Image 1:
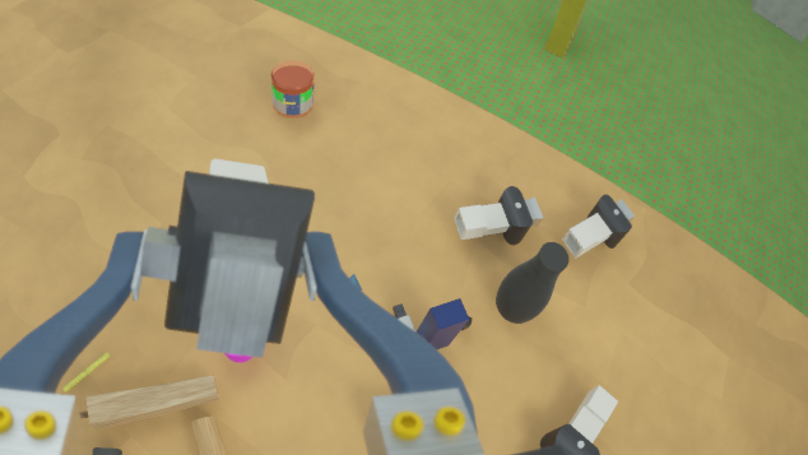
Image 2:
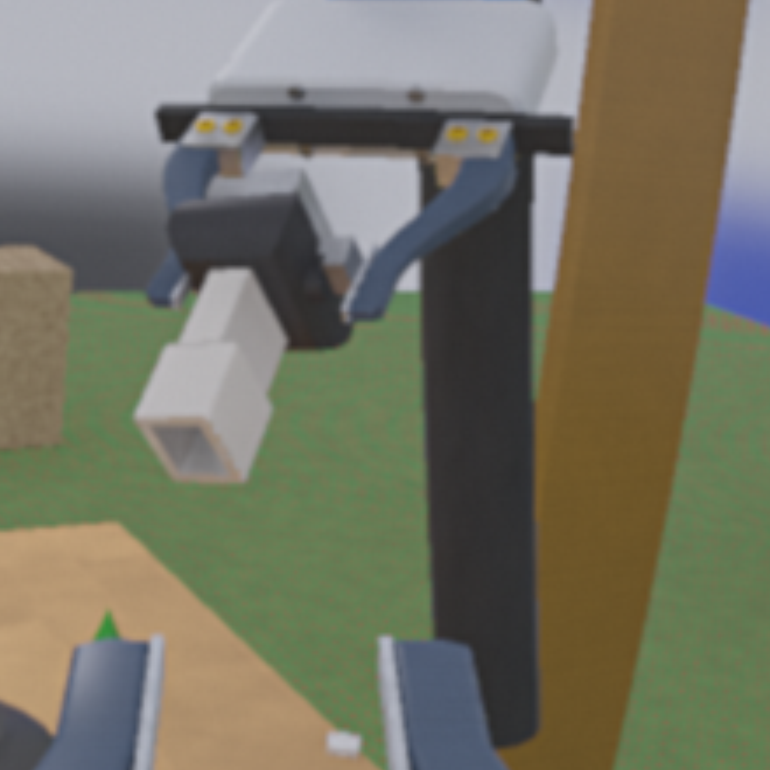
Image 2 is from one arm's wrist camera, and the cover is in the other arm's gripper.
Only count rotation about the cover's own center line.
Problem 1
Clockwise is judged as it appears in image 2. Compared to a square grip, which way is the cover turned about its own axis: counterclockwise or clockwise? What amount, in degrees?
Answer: 8.7° counterclockwise
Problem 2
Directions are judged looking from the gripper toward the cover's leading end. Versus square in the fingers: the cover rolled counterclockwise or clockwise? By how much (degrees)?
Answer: 8.7° clockwise
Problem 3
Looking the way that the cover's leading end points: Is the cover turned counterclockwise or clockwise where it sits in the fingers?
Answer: clockwise
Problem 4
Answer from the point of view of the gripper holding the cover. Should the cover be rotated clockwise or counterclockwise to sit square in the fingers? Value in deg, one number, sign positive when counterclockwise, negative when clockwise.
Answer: 8.7
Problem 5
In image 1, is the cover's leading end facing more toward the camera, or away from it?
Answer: away
